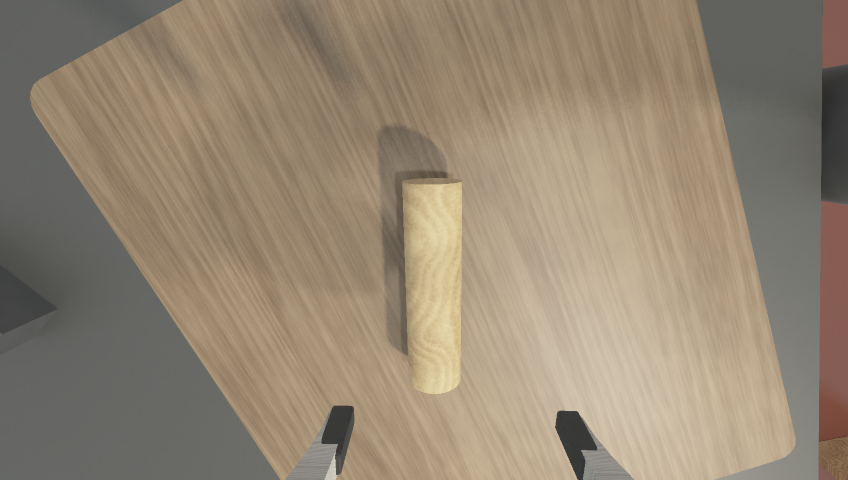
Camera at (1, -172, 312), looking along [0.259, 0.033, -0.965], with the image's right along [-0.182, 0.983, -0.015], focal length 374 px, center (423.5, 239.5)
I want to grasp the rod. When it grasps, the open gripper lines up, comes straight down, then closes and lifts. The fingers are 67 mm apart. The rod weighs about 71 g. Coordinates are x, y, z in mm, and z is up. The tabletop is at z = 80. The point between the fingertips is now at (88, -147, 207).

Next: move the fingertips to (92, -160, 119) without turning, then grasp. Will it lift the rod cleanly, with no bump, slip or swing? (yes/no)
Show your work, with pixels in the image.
Open fingertips: (360, 305) and (478, 307)
Their height above the table: 39 mm
Way in: clear.
Between the pads: nothing. They close 4 mm short of it.
Answer: no

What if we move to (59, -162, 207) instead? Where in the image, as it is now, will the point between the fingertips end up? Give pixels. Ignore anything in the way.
(426, 333)
